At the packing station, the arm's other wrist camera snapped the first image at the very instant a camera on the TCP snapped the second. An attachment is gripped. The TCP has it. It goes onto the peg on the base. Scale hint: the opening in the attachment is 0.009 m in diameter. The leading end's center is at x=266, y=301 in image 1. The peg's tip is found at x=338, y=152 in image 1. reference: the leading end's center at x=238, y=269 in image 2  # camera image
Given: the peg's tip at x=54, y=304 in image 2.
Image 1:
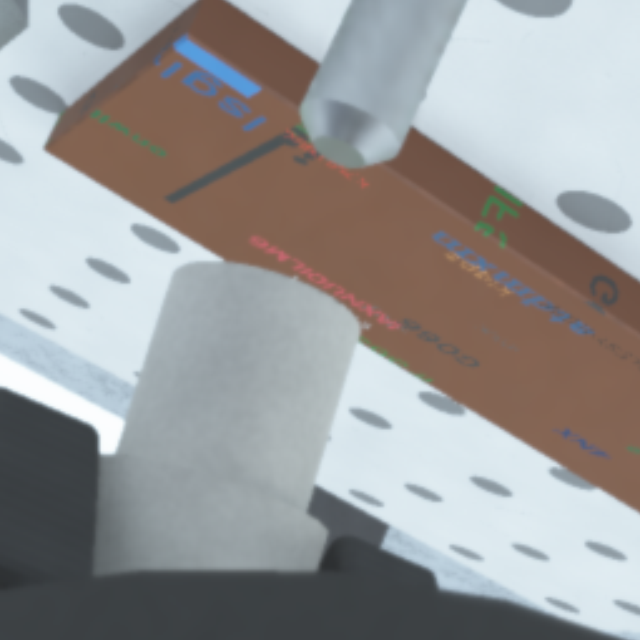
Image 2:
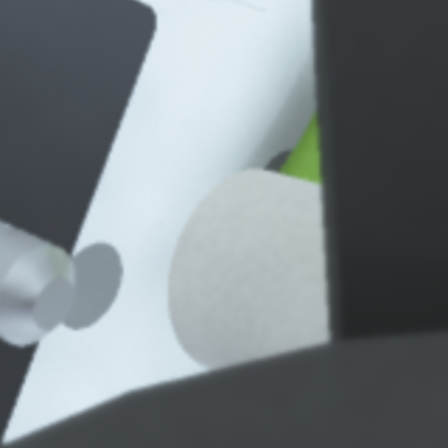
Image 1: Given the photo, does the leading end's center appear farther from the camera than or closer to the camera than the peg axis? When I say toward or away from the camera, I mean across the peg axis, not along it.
farther
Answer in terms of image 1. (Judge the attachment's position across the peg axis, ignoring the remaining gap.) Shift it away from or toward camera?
Toward
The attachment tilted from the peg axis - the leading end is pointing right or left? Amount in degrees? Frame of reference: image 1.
7° left
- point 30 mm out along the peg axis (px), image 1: x=177, y=498
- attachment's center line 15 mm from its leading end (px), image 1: x=213, y=471
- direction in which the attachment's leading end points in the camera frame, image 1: [0.29, -0.94, 0.15]
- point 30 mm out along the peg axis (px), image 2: x=359, y=446
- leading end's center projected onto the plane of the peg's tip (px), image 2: x=146, y=229
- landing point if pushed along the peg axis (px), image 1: x=314, y=199
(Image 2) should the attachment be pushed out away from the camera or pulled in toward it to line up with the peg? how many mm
pulled in toward the camera, 6.5 mm
